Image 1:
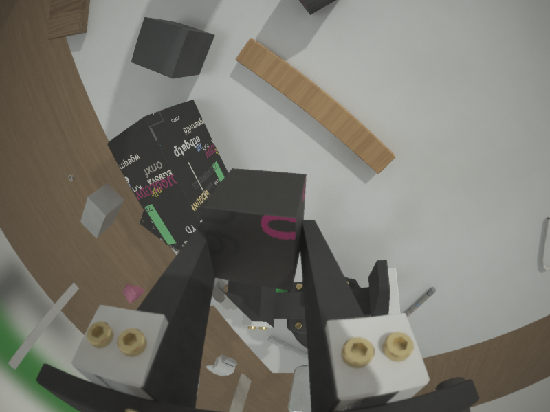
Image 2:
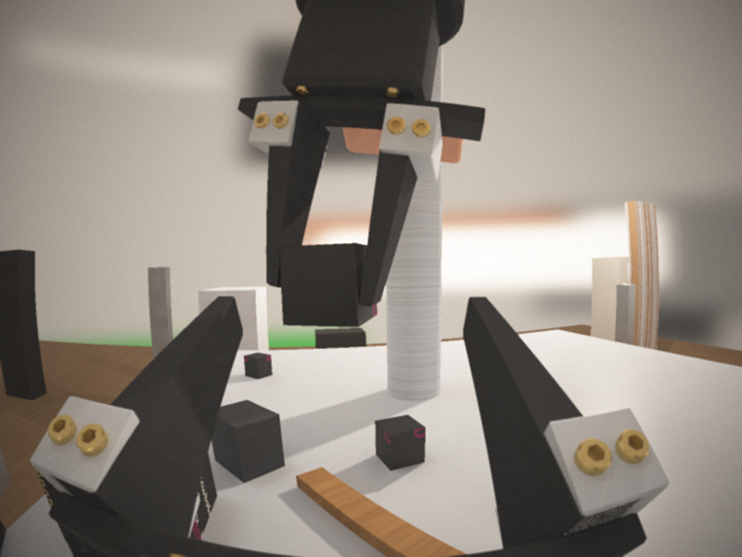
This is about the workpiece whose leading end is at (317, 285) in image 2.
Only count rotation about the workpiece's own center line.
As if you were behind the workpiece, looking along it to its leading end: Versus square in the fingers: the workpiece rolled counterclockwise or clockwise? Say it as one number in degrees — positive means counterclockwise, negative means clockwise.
-11
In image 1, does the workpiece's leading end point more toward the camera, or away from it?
Away
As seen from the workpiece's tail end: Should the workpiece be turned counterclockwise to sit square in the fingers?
Yes
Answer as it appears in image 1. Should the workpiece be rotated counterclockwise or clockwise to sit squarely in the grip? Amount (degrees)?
11 deg counterclockwise
